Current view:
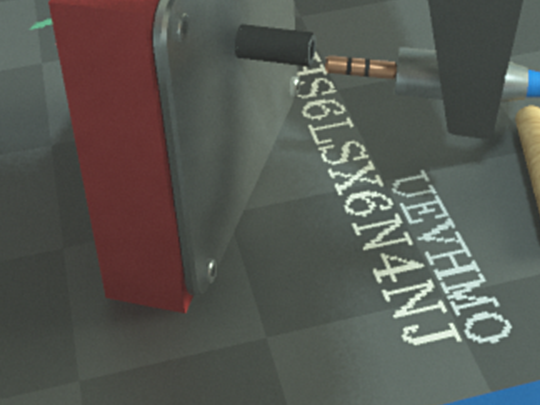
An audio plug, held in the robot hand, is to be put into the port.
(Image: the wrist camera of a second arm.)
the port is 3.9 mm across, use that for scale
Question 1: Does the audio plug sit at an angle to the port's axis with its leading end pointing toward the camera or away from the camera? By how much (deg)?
Toward, 10°
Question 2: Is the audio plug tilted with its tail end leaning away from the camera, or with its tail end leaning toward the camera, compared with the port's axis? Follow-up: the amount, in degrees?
Away, 10°
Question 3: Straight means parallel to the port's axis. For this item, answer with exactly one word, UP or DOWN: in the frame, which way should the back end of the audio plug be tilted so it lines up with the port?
DOWN
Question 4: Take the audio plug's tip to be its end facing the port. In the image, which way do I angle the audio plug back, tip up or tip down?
Tip up
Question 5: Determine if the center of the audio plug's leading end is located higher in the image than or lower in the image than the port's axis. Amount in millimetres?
Lower, 2.5 mm
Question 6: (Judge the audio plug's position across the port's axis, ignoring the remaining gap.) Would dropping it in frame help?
No
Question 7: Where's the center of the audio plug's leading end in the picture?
[325, 64]
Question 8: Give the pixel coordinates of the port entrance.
[312, 49]
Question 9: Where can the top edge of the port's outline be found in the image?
[313, 40]
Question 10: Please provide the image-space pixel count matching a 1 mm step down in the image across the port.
5.0
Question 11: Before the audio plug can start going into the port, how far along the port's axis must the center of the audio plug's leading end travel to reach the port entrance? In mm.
3.1 mm
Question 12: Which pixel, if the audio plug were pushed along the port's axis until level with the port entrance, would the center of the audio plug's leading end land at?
[310, 62]
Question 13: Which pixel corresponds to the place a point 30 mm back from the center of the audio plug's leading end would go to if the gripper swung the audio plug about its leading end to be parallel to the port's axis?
[478, 83]
